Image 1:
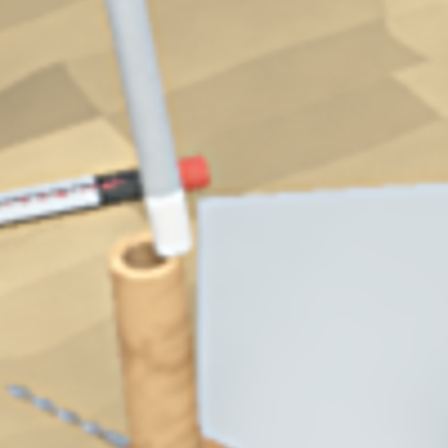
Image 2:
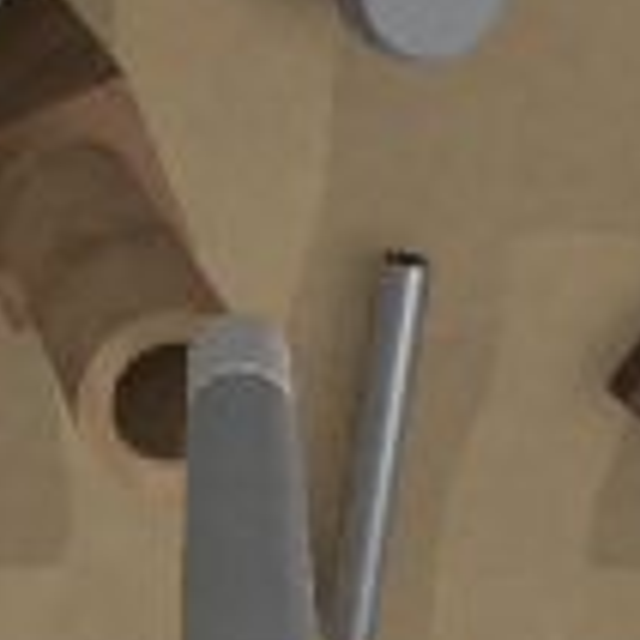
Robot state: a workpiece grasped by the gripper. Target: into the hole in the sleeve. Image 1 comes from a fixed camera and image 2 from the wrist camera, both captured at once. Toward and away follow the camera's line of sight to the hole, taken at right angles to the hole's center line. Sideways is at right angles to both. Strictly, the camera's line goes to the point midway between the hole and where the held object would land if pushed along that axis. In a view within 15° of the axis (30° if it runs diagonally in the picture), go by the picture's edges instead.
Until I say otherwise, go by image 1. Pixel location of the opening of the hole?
(145, 254)
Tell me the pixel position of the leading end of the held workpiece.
(175, 250)
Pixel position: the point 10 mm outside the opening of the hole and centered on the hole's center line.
(141, 214)
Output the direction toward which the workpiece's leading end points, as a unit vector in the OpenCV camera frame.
[0.15, 0.91, 0.39]
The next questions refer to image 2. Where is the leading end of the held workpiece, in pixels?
(238, 355)
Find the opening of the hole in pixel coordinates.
(174, 405)
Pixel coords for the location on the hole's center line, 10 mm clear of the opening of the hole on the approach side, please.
(201, 455)
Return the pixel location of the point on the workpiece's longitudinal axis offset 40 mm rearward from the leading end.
(247, 589)
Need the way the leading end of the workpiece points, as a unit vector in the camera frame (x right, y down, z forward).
[-0.08, -0.36, 0.93]
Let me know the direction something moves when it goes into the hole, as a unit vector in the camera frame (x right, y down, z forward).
[-0.28, -0.36, 0.89]
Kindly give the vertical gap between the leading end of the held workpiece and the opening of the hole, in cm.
0.18 cm
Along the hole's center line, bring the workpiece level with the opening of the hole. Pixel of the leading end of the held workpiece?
(232, 346)
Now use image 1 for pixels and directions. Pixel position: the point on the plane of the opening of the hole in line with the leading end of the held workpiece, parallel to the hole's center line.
(175, 257)
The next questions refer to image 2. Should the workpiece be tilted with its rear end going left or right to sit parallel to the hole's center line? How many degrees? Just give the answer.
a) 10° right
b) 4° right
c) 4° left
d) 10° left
a
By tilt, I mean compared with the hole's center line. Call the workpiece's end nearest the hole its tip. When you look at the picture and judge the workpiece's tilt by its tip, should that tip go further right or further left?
The tip should go further left.
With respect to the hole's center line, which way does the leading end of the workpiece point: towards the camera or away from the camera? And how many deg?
away, 6°
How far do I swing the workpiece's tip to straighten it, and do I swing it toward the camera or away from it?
6°, toward the camera
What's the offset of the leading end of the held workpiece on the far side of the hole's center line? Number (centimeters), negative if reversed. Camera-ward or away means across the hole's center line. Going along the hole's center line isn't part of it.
-0.17
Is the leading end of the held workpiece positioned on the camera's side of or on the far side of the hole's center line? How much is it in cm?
camera's side, 0.17 cm
